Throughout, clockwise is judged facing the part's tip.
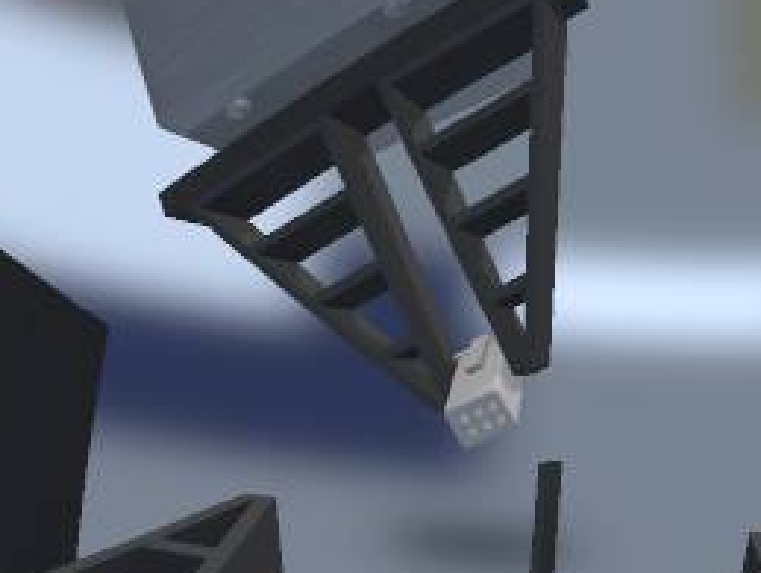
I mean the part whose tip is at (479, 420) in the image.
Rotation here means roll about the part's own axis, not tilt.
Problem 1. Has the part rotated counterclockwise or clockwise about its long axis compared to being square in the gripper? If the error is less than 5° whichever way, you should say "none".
none
